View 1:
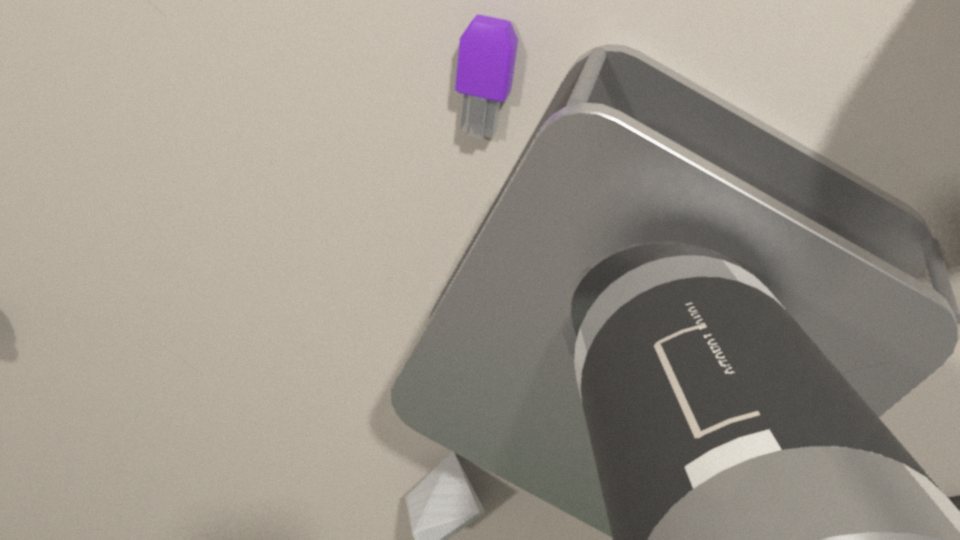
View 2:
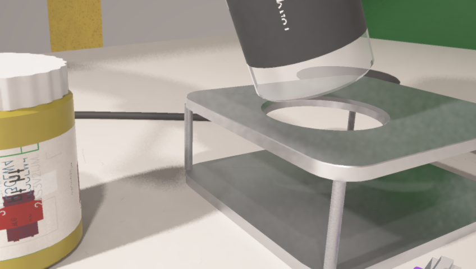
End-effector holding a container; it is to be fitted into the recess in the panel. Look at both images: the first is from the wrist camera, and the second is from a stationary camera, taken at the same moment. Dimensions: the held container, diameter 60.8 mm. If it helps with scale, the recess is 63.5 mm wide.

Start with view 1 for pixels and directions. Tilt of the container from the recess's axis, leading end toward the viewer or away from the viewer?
Away
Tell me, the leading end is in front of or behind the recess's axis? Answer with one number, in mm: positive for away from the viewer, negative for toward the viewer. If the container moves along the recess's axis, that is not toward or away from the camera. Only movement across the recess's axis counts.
-8.4
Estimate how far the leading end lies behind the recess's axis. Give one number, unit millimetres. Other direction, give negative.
-8.4
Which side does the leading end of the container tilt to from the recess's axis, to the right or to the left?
Left
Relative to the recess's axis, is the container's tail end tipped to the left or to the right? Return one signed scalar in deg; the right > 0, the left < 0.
+15
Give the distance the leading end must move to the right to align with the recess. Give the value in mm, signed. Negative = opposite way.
-4.0
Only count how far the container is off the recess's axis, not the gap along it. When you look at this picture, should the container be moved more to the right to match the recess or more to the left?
left
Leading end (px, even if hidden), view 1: [679, 352]
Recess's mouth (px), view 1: [668, 333]
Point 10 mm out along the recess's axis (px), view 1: [665, 353]
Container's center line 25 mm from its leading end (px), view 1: [700, 394]
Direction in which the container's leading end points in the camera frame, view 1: [0.00, -0.35, 0.94]
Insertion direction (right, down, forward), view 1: [0.26, -0.55, 0.79]
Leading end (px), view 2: [314, 77]
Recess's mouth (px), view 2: [324, 110]
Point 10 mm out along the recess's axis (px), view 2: [326, 92]
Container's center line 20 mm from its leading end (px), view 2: [304, 40]
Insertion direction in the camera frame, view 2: [-0.04, 0.95, 0.31]
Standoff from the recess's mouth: 18.9 mm
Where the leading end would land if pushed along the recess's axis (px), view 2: [311, 113]
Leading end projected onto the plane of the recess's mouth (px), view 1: [684, 313]
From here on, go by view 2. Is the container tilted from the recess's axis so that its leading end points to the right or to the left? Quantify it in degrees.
Right, 19°
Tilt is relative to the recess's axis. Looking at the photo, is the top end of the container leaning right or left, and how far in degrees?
Left, 19°
